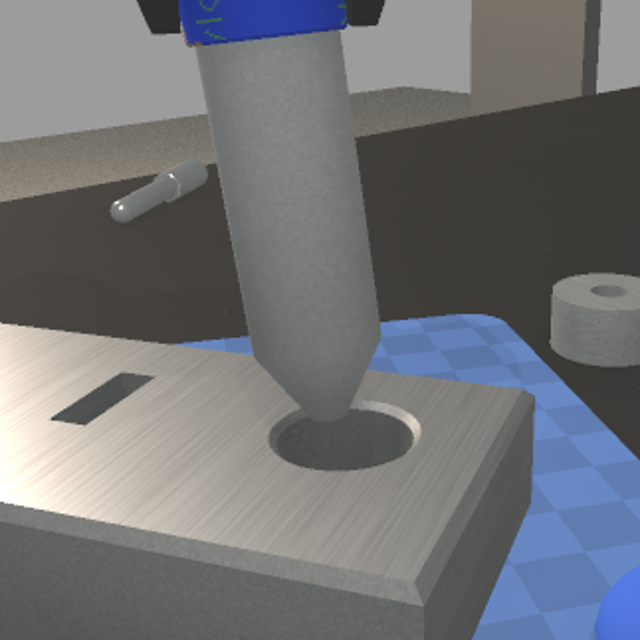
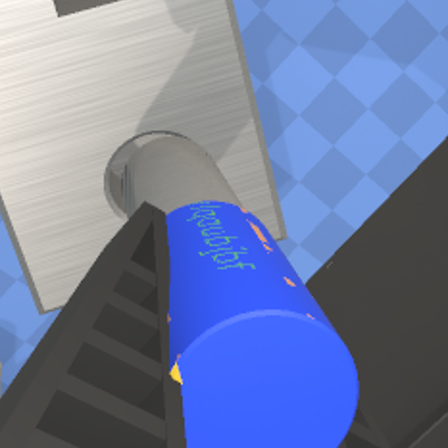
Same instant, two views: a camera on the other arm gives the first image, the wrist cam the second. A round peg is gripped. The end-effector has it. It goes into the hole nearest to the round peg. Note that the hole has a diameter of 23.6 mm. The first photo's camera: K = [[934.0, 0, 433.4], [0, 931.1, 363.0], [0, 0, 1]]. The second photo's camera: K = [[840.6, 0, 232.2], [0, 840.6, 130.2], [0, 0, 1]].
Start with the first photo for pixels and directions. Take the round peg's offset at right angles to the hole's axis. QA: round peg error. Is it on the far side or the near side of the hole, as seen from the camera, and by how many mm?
Far side, 3.6 mm
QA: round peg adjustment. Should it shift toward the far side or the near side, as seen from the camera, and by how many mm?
Near side, 3.6 mm
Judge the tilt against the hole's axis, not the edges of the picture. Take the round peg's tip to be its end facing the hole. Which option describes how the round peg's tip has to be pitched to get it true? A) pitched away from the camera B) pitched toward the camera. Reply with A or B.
A
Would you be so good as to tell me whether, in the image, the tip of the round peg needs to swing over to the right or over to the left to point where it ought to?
It needs to swing 5° over to the left.
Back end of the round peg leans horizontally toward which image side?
Left
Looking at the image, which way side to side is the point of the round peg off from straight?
Right
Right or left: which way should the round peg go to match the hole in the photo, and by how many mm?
Right, 2.6 mm
